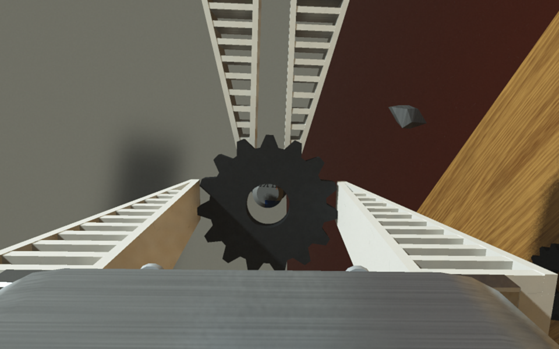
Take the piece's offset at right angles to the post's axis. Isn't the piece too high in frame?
No
